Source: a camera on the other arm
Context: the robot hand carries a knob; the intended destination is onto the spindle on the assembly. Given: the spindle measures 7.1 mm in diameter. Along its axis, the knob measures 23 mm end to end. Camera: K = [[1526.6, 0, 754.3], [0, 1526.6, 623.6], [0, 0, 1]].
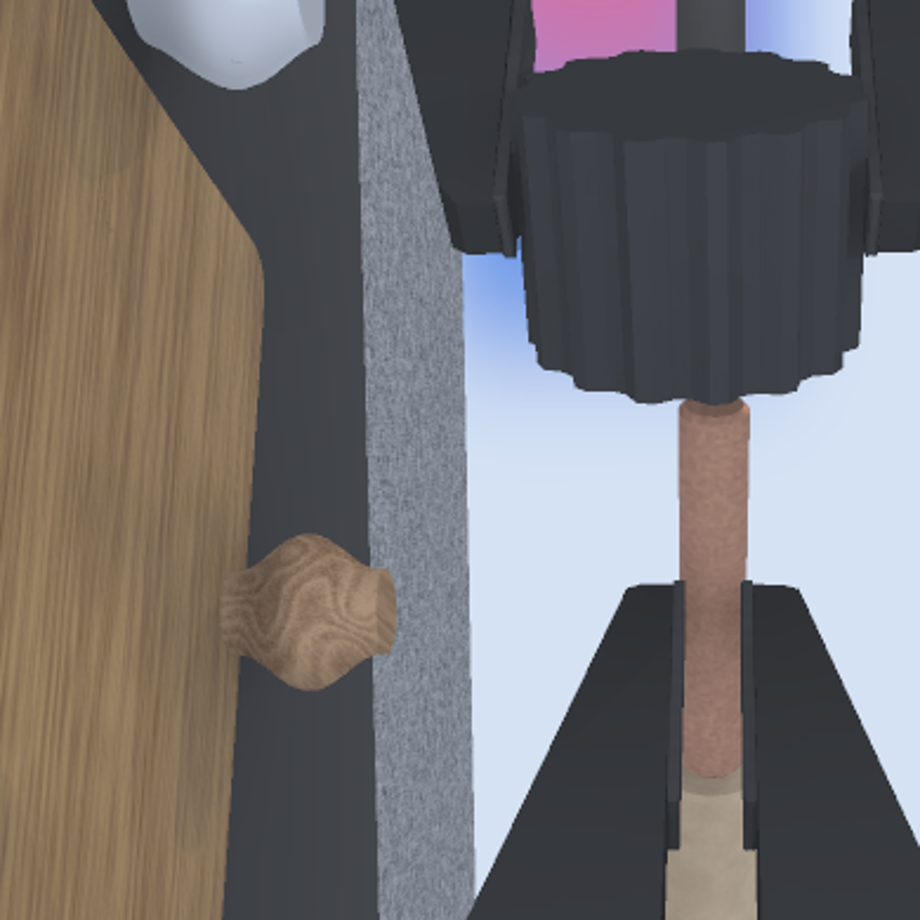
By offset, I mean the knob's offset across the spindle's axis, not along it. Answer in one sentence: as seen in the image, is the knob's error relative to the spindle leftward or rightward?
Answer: Its error is leftward.

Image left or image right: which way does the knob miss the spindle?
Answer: Image left
